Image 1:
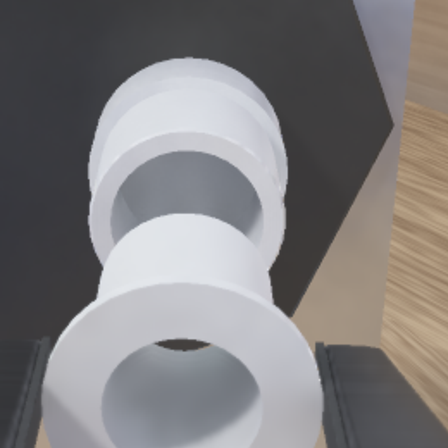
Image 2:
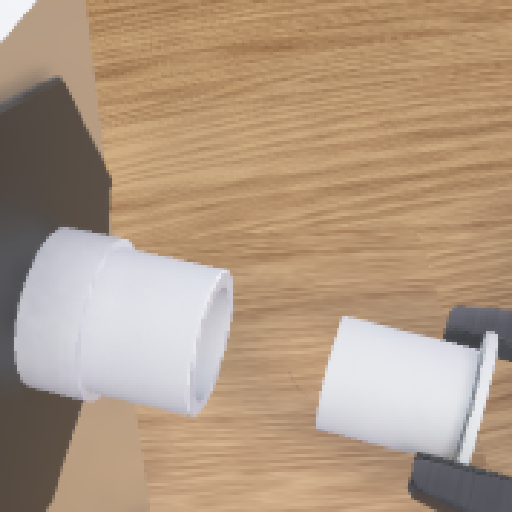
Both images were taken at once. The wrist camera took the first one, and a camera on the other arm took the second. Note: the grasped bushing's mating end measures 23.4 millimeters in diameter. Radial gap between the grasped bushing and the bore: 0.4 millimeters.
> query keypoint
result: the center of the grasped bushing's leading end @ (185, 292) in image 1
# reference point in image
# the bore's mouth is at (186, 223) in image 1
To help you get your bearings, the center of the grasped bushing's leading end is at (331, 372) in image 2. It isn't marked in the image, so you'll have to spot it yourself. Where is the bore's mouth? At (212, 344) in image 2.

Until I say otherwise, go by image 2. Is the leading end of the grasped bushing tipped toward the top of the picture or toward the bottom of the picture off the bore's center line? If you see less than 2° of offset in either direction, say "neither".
neither
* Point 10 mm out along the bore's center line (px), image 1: (186, 249)
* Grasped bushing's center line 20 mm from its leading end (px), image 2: (428, 397)
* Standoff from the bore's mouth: 24.9 mm
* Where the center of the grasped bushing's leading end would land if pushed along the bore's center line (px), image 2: (212, 344)
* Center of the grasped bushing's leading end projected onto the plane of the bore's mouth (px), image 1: (186, 223)
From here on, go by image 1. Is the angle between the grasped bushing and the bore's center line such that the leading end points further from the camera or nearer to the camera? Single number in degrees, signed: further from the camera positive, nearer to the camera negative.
0
